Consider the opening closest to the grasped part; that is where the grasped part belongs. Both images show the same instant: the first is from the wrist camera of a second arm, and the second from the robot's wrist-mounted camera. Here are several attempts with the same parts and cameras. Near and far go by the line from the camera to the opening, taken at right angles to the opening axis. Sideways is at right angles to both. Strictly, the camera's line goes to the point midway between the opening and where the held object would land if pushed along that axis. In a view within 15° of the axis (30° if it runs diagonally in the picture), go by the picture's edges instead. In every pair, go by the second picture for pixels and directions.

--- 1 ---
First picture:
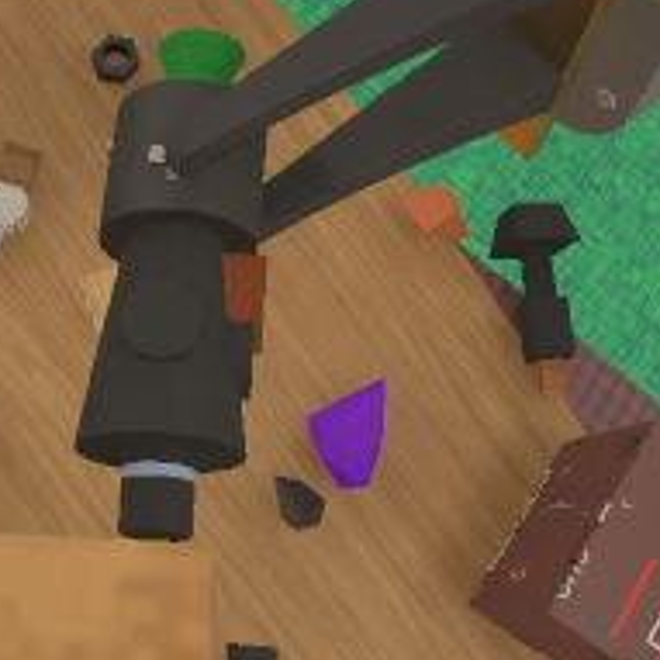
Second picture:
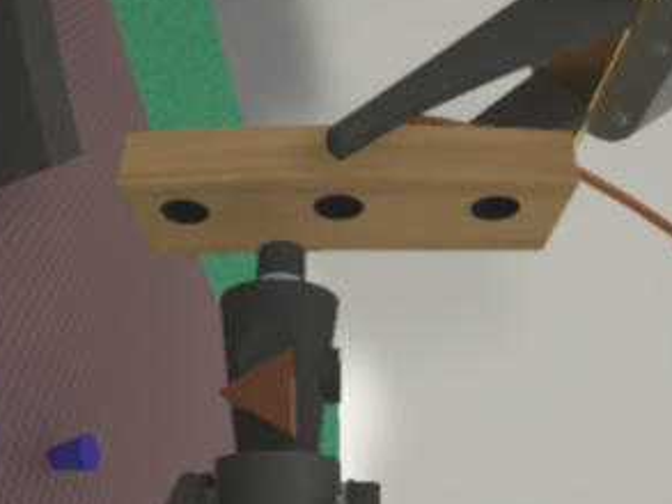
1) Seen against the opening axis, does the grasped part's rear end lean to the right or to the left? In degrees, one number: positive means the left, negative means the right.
0.0
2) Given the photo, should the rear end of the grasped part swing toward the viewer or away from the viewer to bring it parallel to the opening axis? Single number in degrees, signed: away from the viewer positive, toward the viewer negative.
0.0

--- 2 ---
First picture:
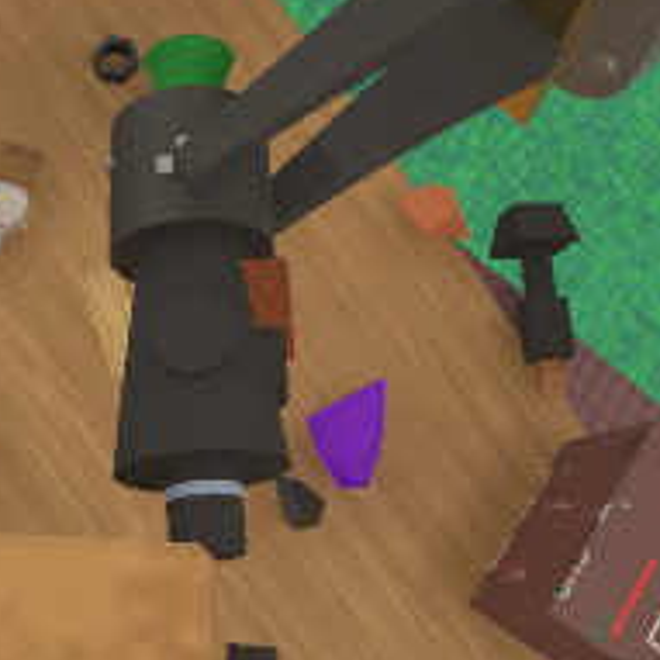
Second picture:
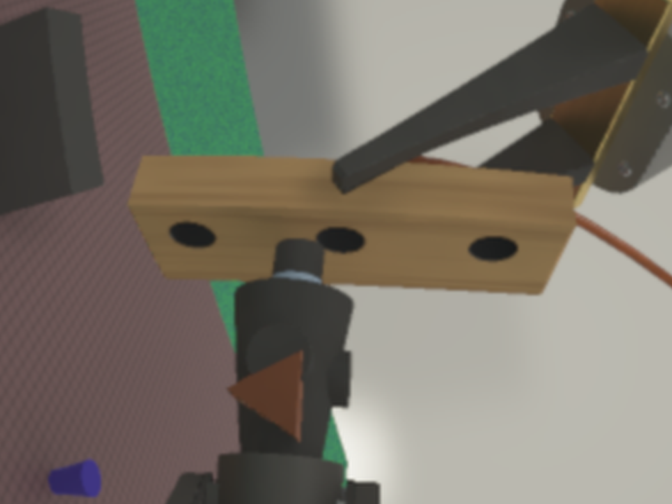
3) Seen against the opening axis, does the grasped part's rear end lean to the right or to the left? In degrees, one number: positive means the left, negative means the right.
0.0
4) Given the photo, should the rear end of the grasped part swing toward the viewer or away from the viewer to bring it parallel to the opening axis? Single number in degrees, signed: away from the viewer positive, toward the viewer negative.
-6.8
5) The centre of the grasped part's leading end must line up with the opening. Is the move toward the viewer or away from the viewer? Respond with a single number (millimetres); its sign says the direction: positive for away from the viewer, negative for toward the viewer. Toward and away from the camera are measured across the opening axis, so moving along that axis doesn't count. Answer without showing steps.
6.6

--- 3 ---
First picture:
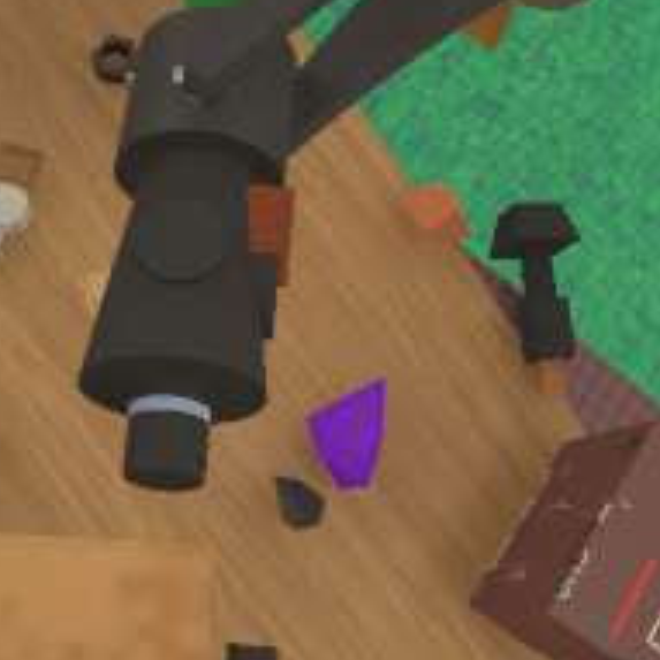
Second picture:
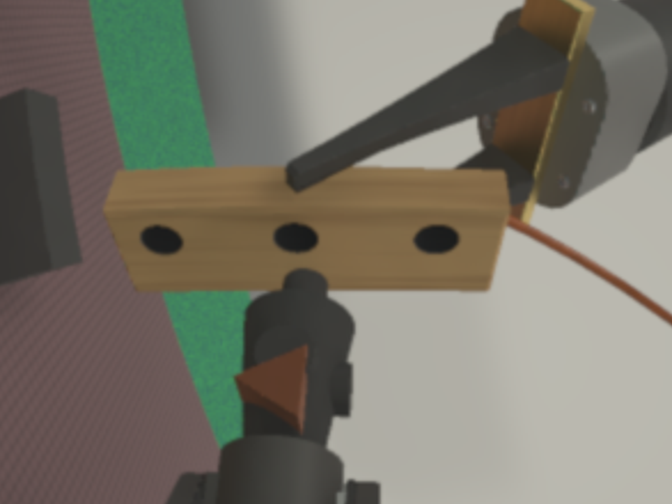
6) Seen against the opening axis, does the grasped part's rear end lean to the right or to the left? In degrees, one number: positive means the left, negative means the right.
3.7
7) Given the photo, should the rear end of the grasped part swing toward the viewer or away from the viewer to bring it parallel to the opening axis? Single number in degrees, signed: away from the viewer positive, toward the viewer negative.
0.8
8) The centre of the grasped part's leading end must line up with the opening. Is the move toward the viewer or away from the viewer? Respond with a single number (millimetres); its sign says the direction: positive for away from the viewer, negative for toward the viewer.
2.2

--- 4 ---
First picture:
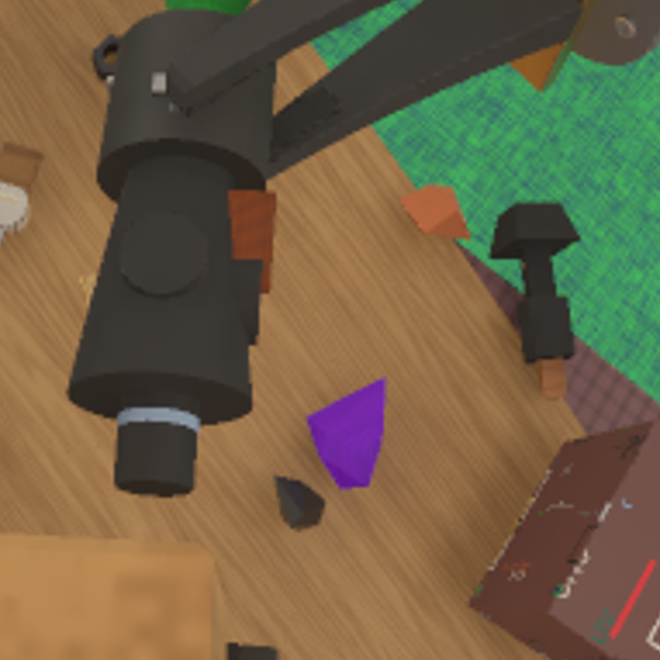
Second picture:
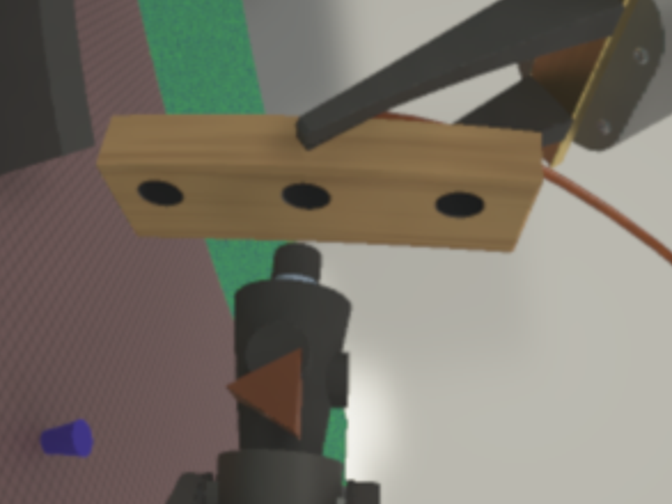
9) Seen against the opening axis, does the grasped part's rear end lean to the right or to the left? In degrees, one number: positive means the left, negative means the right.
0.0
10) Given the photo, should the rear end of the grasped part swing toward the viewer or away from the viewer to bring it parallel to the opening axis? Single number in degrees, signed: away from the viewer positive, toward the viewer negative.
0.0
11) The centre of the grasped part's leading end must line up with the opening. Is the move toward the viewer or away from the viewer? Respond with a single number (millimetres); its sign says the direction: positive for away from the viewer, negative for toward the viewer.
0.0

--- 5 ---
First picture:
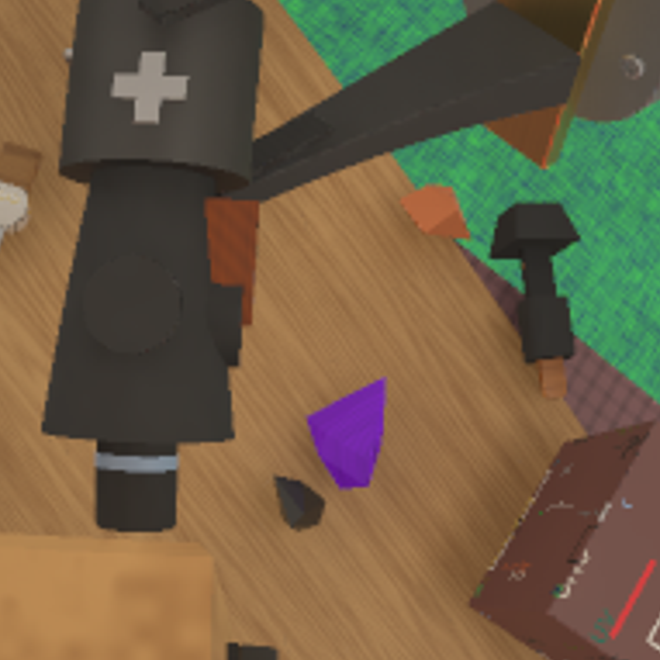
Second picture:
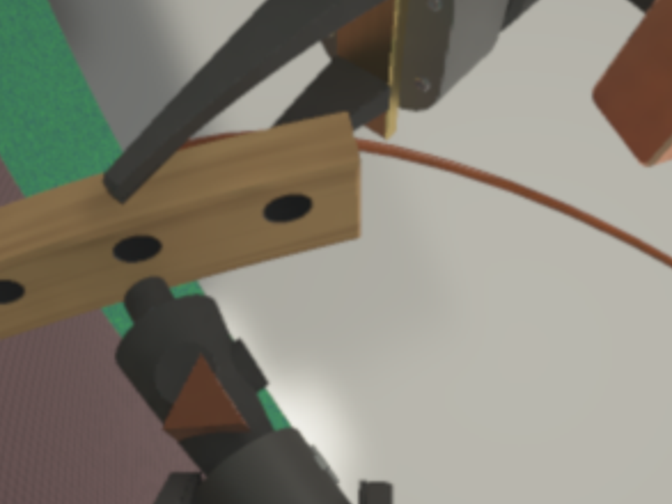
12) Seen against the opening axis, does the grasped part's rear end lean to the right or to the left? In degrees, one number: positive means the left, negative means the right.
-18.6
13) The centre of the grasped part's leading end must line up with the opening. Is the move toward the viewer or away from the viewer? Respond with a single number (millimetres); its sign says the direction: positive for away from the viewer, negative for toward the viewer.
-2.3

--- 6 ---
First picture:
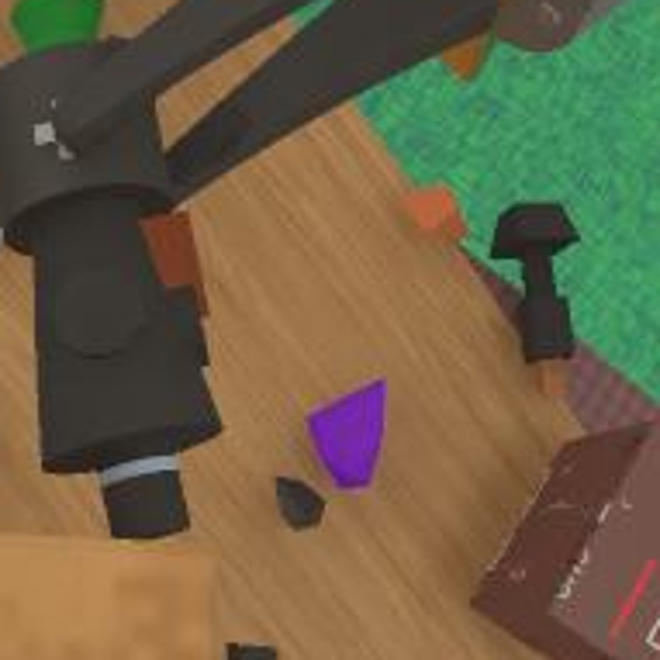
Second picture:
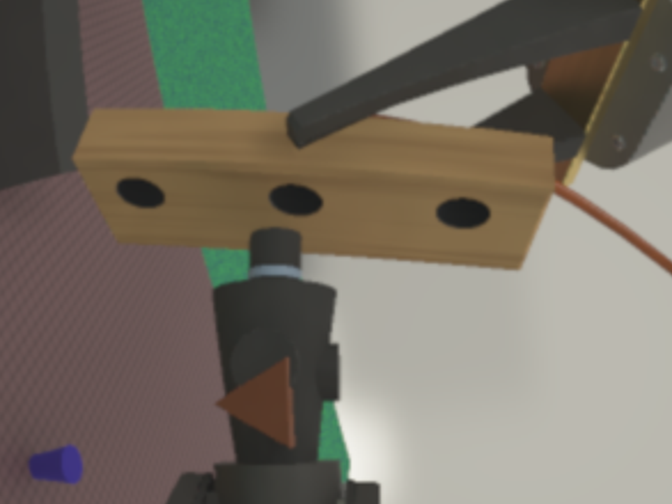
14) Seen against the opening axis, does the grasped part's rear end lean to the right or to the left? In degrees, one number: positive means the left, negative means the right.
-8.6
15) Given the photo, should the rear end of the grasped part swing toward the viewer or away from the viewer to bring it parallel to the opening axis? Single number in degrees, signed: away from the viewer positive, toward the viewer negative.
-14.6
